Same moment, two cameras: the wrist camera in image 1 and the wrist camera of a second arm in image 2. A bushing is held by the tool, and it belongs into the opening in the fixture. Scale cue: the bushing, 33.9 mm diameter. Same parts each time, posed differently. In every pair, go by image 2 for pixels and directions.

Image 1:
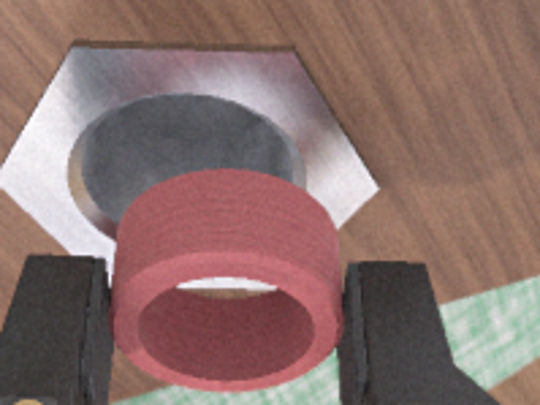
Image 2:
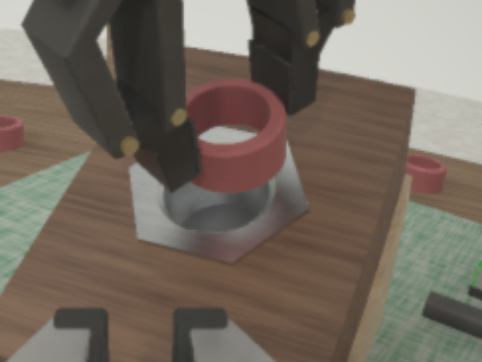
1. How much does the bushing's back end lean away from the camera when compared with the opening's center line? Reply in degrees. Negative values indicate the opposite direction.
0
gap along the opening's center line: 11.8 mm

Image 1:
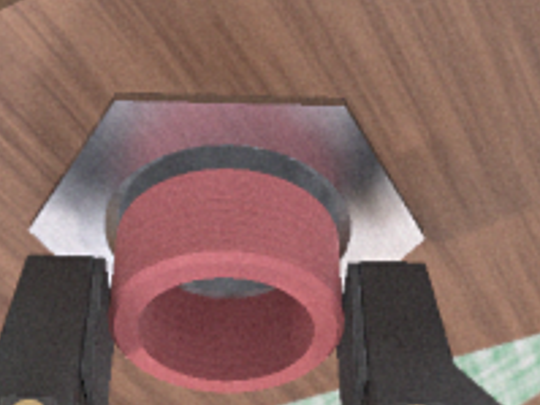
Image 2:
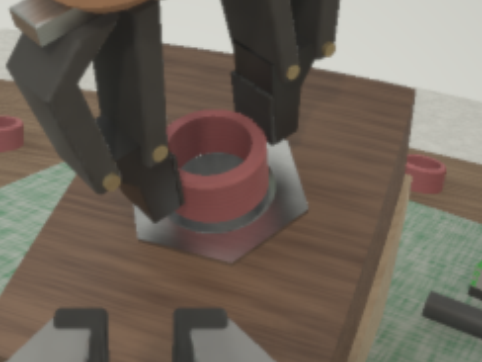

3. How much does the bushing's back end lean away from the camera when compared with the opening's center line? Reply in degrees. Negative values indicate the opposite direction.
0
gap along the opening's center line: 2.7 mm

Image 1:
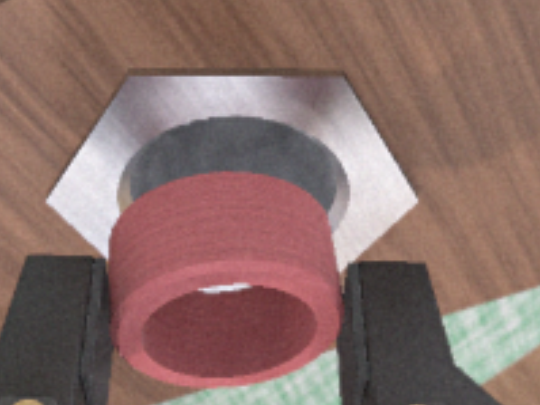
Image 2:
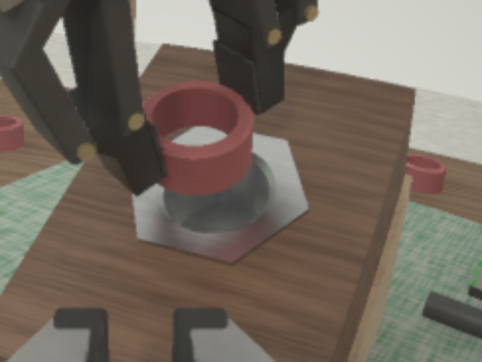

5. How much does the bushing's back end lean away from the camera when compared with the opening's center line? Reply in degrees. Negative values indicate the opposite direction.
0
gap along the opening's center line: 13.0 mm

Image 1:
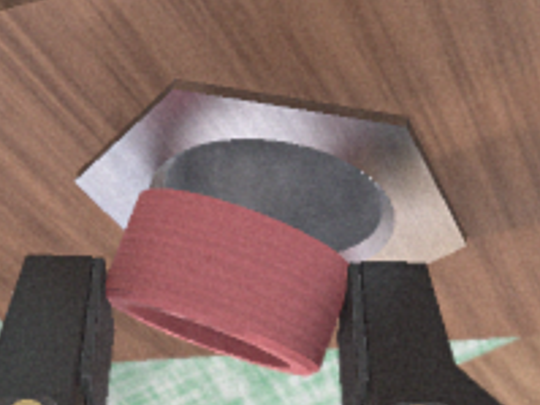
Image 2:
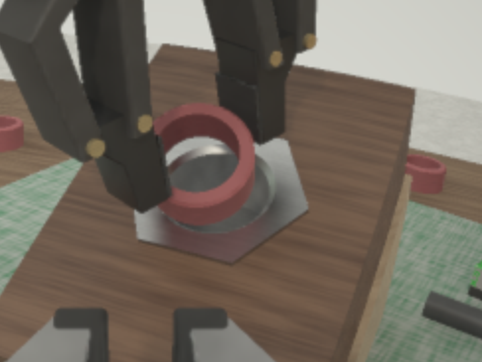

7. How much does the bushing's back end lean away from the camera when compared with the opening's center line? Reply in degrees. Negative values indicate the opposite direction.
-20
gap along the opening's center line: 6.4 mm
